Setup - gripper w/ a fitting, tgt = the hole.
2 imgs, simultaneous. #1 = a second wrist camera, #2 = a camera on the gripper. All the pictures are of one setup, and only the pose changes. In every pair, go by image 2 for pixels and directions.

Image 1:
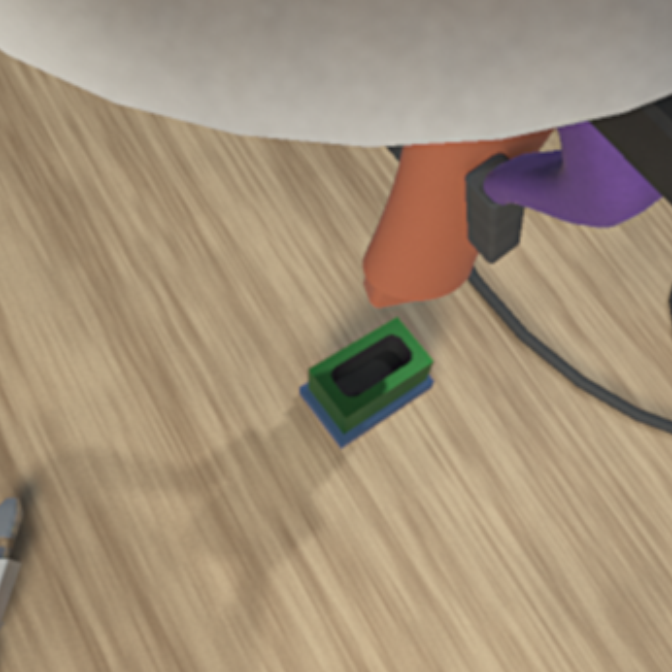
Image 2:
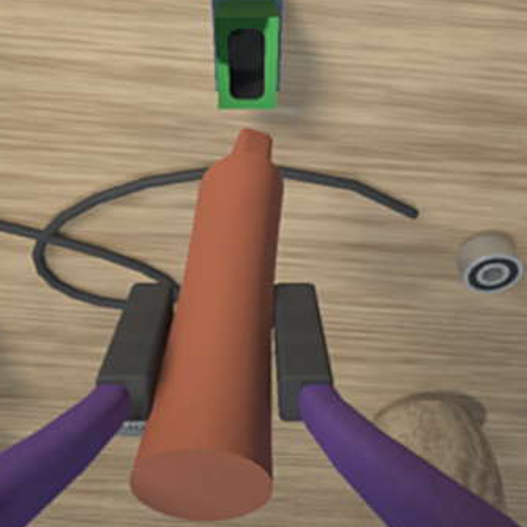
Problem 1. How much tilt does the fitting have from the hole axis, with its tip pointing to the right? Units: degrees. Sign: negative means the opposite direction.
5
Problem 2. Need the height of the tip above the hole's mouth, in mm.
36.8 mm

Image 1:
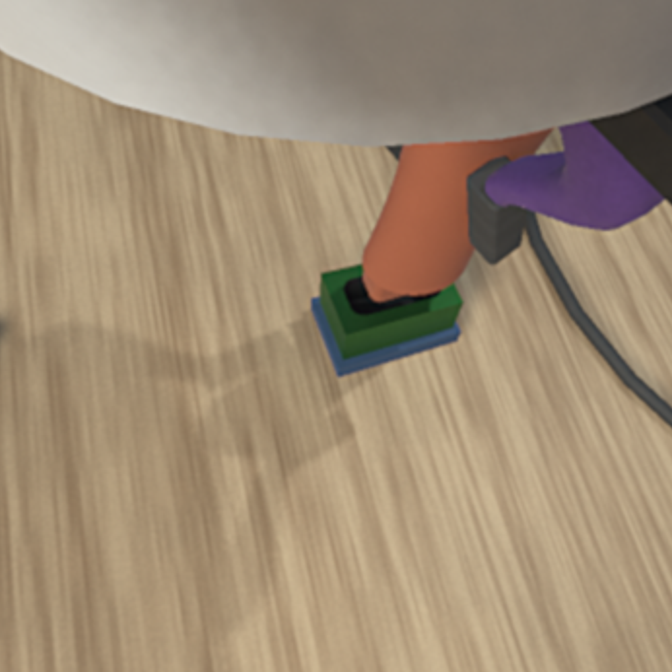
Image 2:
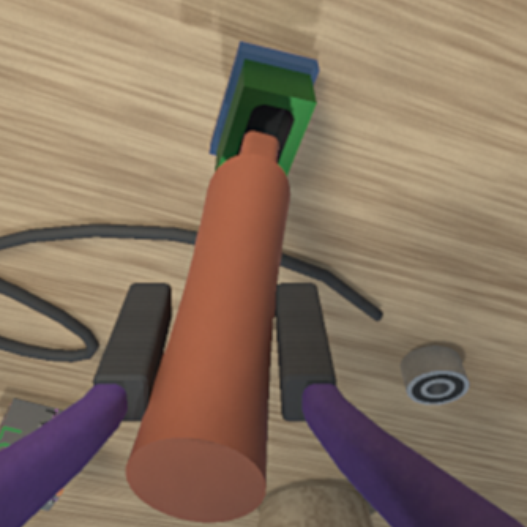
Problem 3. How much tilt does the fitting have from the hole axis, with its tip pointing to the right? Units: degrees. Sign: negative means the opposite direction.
7
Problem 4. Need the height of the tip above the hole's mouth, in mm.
6.1 mm

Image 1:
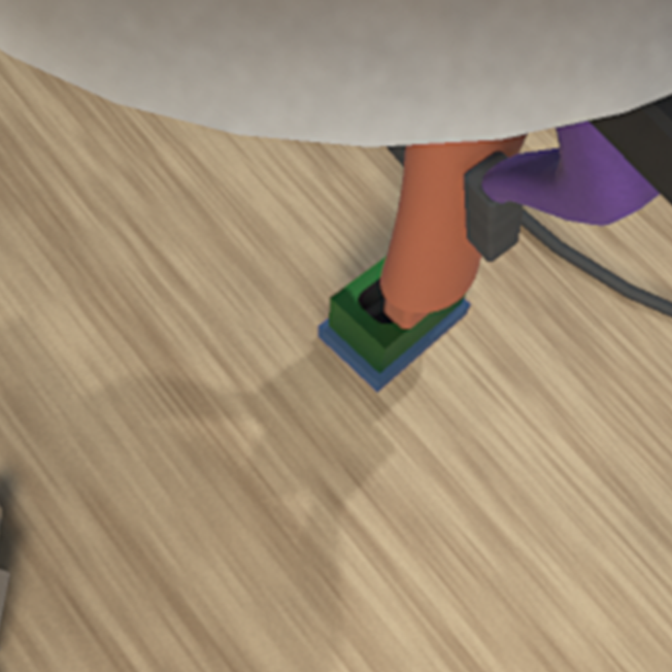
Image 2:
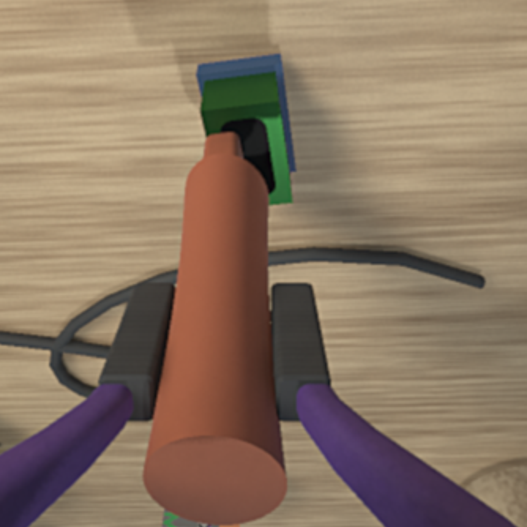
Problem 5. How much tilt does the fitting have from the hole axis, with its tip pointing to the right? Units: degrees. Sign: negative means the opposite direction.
-1
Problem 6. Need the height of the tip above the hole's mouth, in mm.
0.2 mm

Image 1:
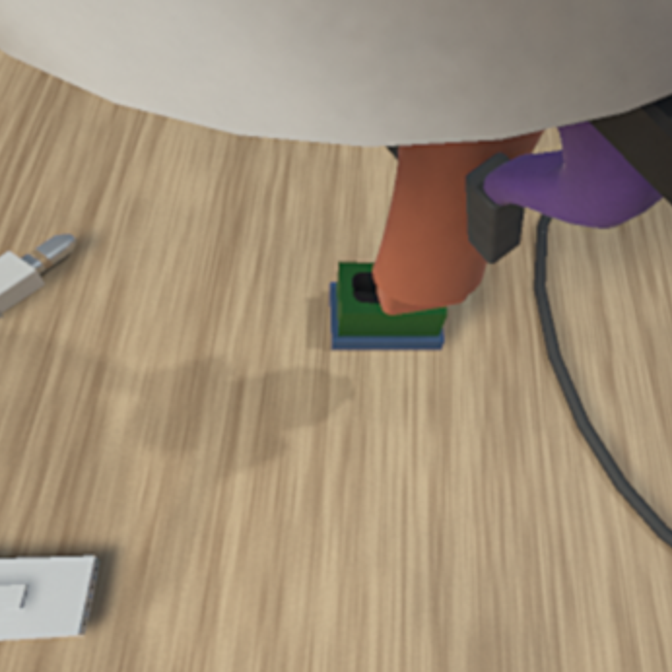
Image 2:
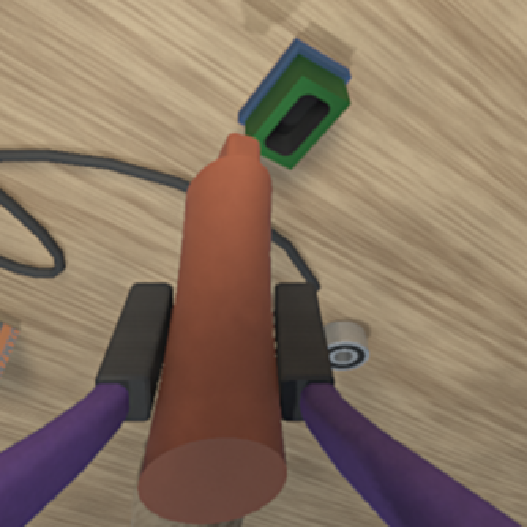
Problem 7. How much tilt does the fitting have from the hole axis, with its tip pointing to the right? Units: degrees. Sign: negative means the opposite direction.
0
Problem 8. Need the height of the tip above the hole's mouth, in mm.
30.7 mm

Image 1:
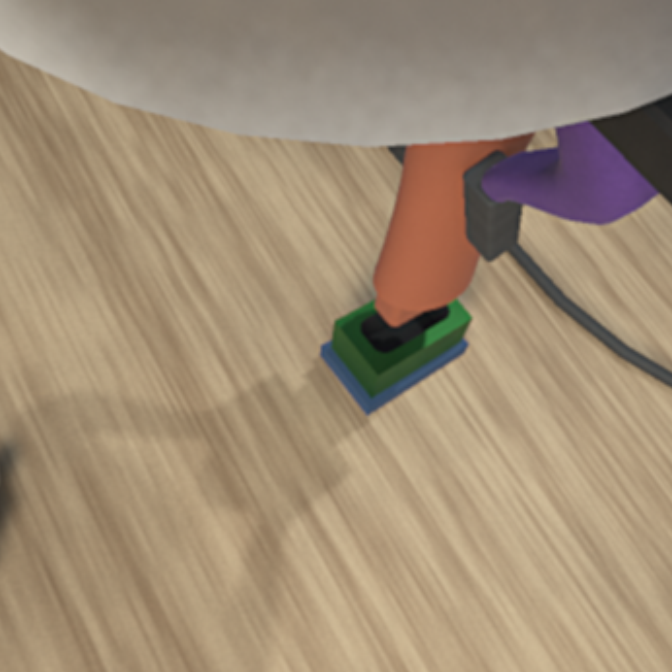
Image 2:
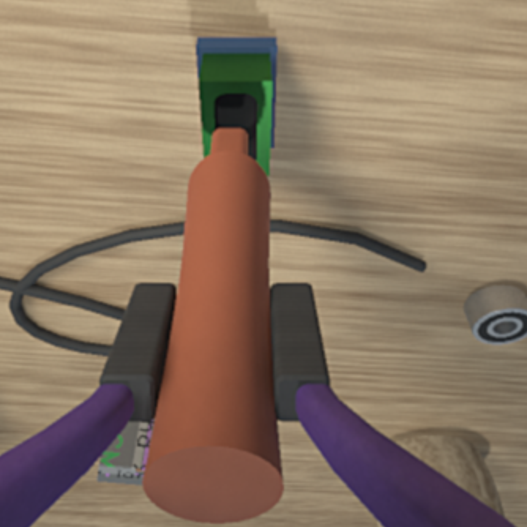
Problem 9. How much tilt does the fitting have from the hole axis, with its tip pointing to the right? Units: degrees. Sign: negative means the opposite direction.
0
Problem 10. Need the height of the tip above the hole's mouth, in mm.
11.5 mm
